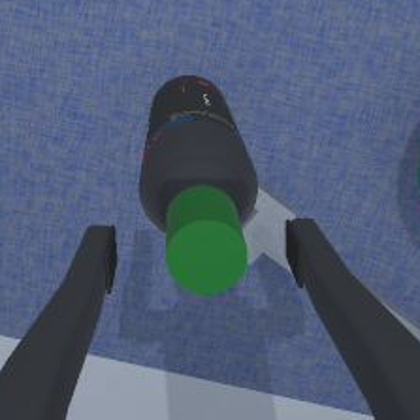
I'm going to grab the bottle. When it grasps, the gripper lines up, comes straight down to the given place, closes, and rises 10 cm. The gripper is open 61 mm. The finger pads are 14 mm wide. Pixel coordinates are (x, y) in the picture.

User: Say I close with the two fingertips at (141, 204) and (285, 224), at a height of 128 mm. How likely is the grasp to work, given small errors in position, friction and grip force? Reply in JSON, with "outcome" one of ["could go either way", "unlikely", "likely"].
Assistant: {"outcome": "likely"}
